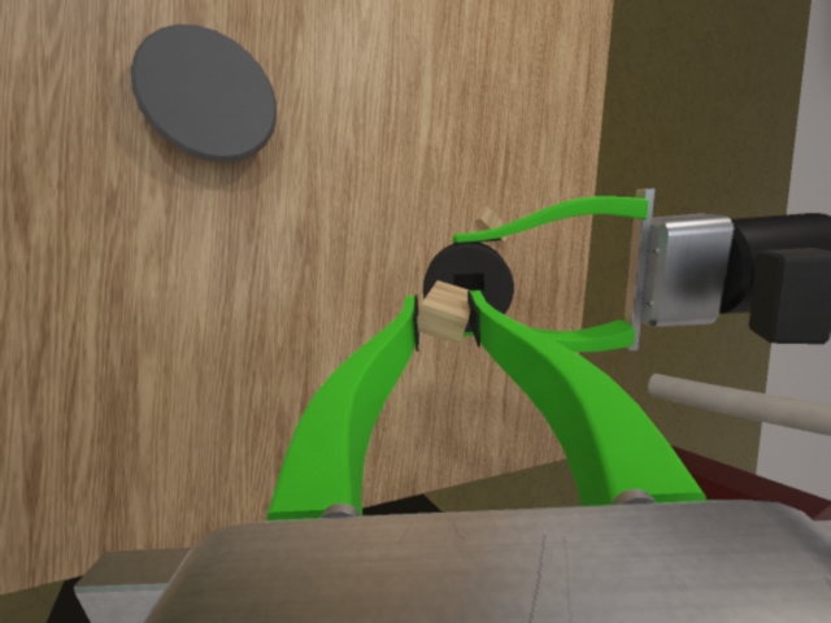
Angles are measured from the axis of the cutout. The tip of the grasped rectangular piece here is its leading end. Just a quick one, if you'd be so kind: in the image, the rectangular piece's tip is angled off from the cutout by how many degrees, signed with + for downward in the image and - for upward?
+2°
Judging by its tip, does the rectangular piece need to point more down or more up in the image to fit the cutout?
up
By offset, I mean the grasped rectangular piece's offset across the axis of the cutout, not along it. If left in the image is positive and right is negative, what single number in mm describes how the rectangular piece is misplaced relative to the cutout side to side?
+10.3 mm
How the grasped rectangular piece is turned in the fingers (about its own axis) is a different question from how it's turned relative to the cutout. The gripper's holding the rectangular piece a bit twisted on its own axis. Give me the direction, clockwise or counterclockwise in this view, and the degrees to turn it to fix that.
Counterclockwise, 20°
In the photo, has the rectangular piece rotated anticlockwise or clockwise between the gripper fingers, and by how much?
It has rotated 20° clockwise between the fingers.
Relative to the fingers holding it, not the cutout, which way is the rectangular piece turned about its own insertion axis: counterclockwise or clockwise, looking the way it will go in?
Clockwise
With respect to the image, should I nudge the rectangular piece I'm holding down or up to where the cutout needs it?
down
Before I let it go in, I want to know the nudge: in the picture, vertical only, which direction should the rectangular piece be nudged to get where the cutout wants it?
Down
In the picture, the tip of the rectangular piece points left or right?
right
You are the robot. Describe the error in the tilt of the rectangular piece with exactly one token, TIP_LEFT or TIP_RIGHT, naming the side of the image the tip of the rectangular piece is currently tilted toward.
TIP_RIGHT
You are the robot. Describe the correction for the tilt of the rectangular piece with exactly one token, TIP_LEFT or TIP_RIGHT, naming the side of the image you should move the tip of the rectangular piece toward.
TIP_LEFT
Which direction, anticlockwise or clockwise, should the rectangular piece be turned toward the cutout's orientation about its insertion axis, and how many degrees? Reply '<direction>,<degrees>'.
anticlockwise,20
